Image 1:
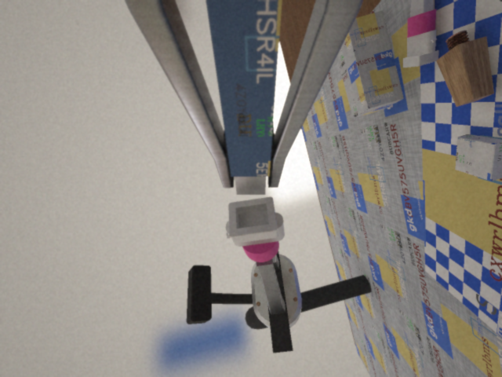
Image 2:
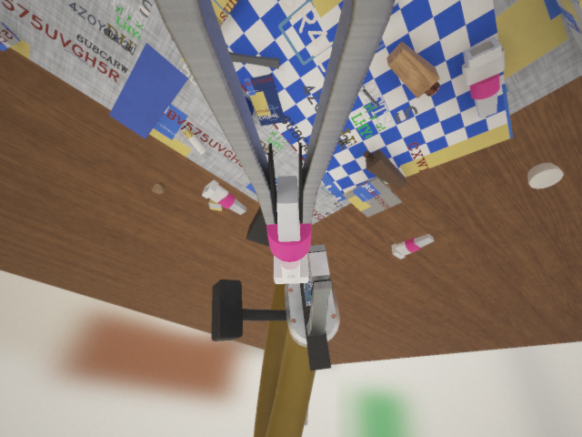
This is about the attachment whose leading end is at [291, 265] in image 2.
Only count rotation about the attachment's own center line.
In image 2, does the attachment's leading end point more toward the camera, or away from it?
Away
